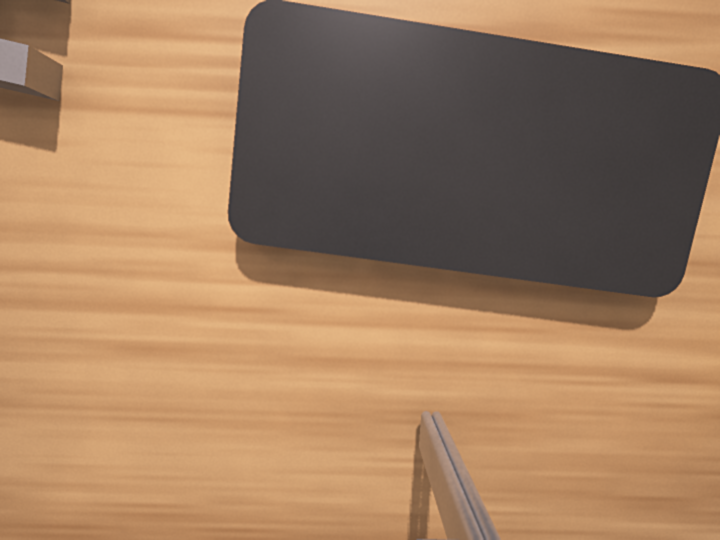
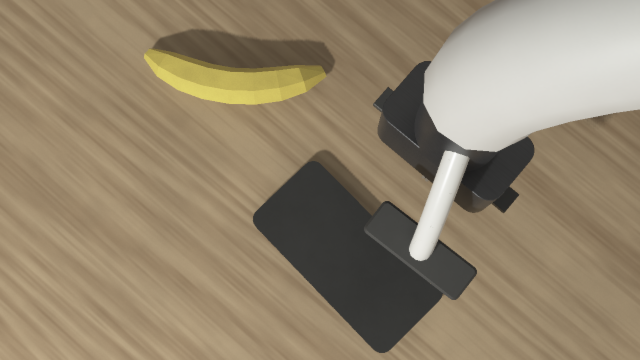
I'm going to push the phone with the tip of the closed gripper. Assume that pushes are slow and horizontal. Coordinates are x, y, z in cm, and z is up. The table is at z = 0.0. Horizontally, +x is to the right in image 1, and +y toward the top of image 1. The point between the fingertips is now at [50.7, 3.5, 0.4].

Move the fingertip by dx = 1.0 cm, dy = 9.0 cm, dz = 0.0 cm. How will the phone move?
It slides along with almost no turn.

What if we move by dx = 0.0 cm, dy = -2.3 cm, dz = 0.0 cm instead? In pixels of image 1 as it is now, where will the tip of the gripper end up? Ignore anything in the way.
[427, 492]
